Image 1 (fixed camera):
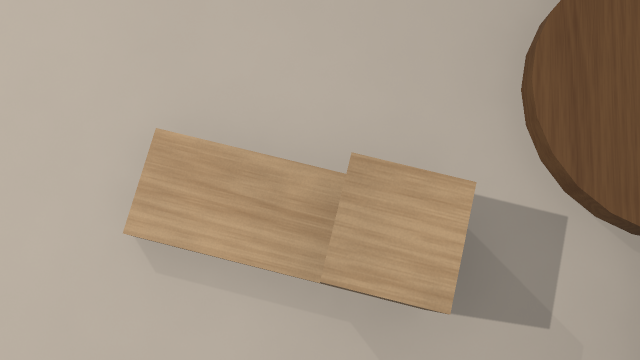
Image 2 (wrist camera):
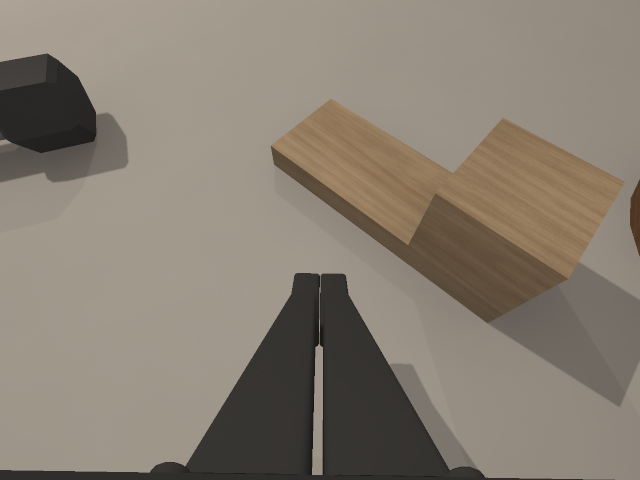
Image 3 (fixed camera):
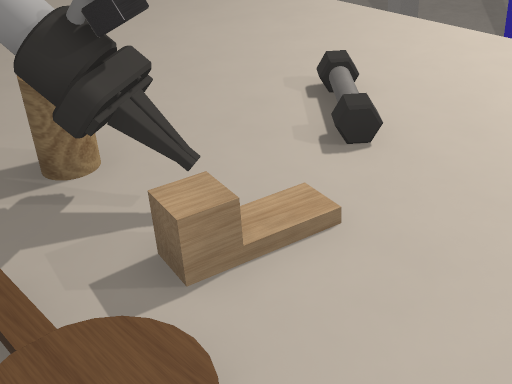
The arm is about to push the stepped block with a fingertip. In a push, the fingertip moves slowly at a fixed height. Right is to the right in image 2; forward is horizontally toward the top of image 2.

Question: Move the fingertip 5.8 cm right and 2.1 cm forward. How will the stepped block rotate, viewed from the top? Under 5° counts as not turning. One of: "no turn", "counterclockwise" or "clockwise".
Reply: counterclockwise

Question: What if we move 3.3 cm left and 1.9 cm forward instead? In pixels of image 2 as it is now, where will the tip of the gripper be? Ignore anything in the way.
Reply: (232, 234)

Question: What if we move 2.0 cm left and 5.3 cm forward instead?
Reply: (272, 164)

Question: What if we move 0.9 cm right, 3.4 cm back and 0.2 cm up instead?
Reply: (351, 388)

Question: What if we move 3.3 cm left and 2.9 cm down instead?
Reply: (241, 307)

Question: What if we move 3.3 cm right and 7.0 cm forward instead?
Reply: (393, 134)
